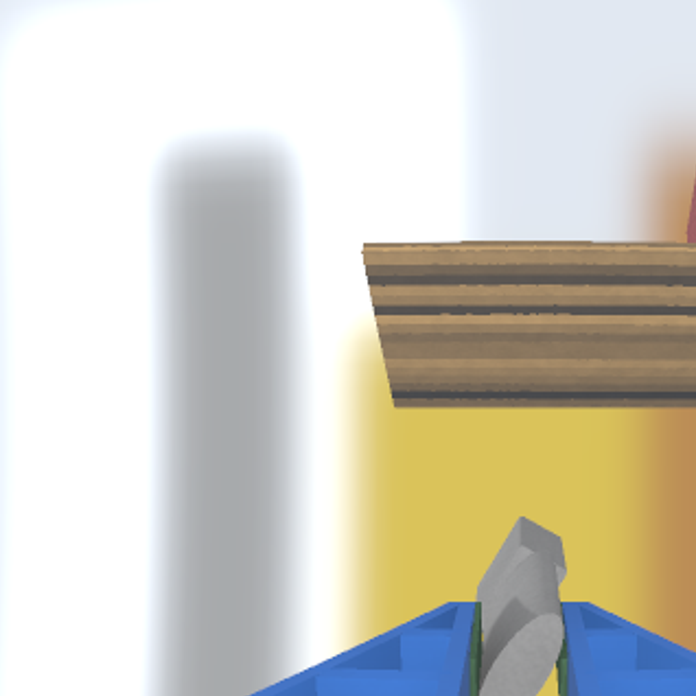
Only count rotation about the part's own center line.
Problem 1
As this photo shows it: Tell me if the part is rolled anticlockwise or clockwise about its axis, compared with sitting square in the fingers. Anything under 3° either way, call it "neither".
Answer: clockwise
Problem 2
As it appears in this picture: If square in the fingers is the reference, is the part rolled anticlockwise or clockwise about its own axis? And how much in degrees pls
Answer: 30.2° clockwise
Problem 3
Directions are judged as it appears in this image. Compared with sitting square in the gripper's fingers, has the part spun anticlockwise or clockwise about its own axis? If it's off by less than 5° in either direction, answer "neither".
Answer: clockwise
